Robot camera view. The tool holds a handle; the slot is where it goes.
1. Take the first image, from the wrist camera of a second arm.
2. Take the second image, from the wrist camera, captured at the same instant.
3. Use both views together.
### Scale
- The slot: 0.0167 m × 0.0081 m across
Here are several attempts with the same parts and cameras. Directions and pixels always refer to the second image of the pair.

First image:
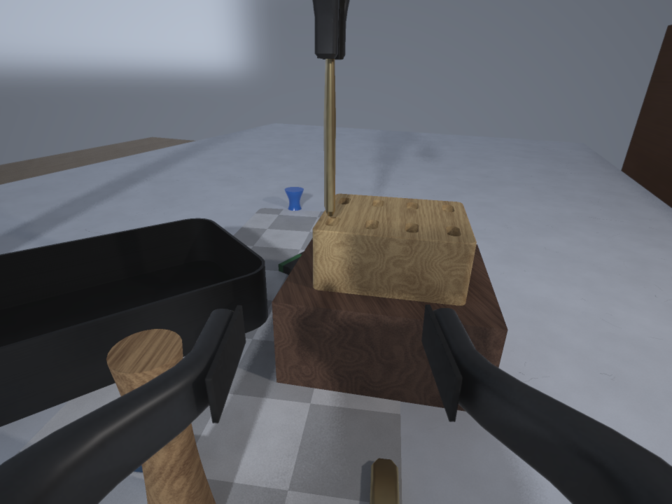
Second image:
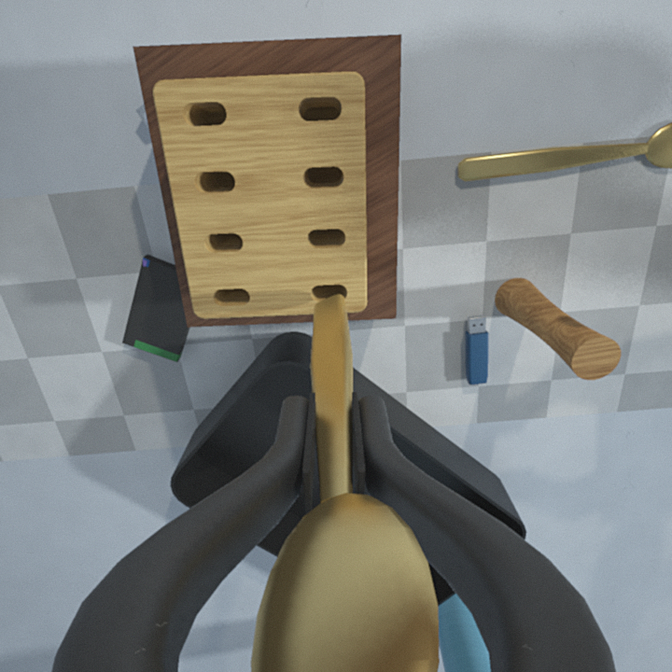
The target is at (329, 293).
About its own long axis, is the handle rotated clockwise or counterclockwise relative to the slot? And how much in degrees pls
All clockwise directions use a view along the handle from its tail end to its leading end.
21° counterclockwise
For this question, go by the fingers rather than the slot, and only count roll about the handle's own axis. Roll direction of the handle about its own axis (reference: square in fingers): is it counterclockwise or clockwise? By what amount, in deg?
23° counterclockwise
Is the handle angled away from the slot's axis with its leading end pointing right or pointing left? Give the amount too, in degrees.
1° left
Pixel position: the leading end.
(329, 301)

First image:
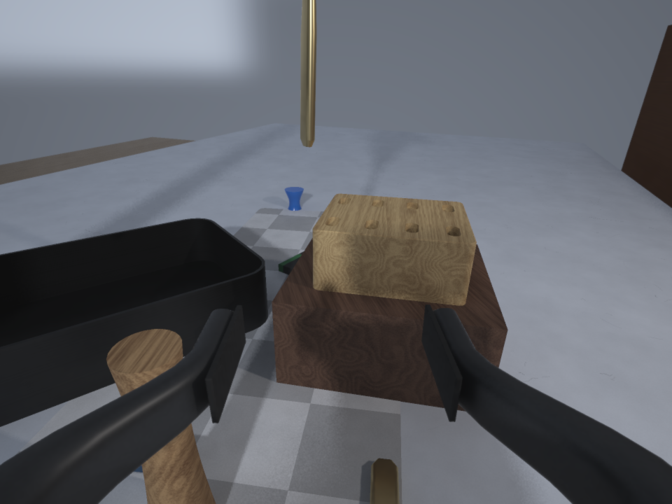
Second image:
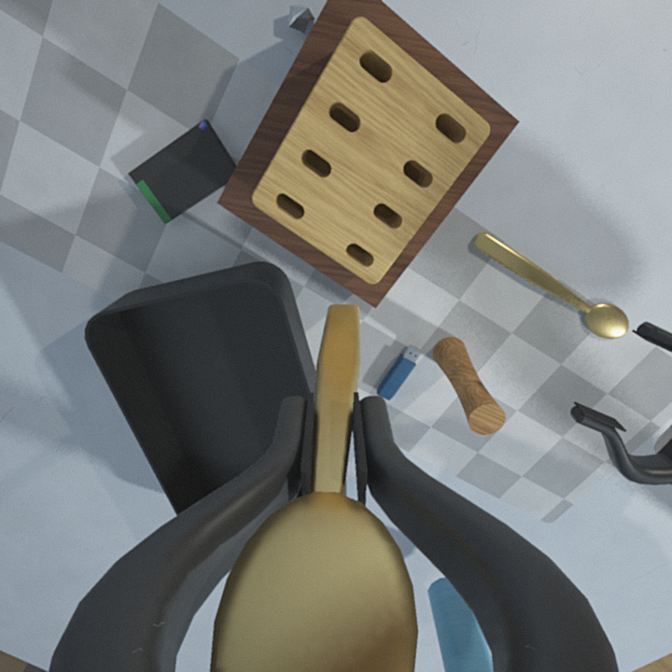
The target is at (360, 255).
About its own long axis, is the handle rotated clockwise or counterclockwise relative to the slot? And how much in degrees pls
34° counterclockwise
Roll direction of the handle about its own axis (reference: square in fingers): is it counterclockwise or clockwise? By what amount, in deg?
0°
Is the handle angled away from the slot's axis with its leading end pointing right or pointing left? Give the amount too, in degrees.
2° right
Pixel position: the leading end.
(343, 307)

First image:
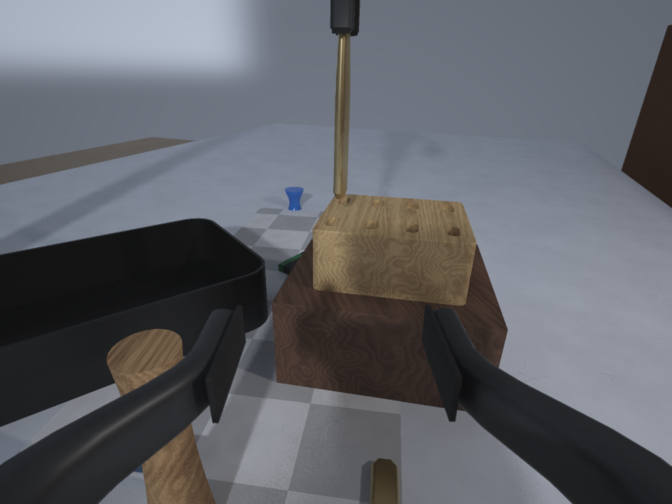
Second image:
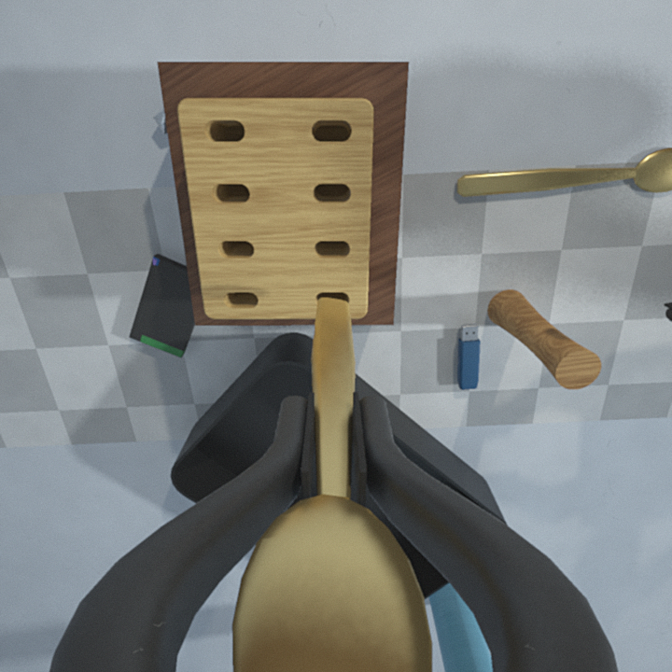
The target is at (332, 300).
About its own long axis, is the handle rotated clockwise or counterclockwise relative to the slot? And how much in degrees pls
10° clockwise
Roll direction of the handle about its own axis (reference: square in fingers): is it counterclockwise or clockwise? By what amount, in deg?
10° clockwise
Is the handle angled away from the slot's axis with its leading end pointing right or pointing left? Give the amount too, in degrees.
0°
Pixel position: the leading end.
(333, 302)
